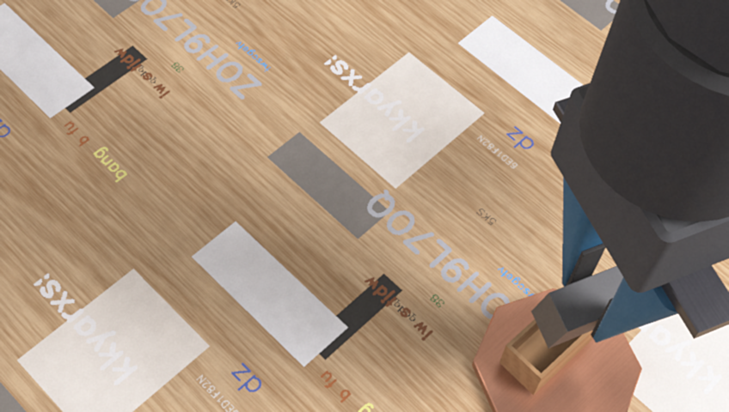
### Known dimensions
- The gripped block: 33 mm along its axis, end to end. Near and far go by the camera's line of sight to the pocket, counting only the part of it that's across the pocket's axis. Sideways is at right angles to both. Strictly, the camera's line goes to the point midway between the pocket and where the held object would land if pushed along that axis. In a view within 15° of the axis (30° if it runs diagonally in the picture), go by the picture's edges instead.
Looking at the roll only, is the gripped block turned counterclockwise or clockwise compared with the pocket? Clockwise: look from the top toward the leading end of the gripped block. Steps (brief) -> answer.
Across its leading end, its midline runs from (569, 295) to (587, 332)
Matched to the pocket, that would run from (564, 299) to (593, 328)
So it's rolled about 20° clockwise
So: Clockwise
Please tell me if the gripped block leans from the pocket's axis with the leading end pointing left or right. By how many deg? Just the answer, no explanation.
Left, 7°
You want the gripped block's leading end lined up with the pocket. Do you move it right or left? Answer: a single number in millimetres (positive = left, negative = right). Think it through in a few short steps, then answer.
Leading end at (578, 314), pocket at (555, 332)
Gap along the axis ≈ 27.2 mm
Pushed straight in, it lands at (566, 338)
Its miss has a component of 12.8 px right
Scale that way ≈ 2.23 px/mm
Offset = 12.8 / 2.23 = 5.7 mm
So: 5.7
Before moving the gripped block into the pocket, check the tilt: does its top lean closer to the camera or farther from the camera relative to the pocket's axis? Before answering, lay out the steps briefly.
Leading end at (578, 314)
30 mm back along its center line: (597, 297)
If it were straight, that would be at (593, 283)
The difference has a component of 9.5 px closer to the camera
At about 2.13 px/mm, that's 9.5 / 2.13 = 4.5 mm
Its top leans asin(4.5 / 30) = 9° that way, so its leading end points farther from the camera
So: Closer
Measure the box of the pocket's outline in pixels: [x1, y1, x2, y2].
[511, 293, 597, 373]
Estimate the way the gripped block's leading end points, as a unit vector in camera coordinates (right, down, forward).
[-0.08, 0.33, 0.94]
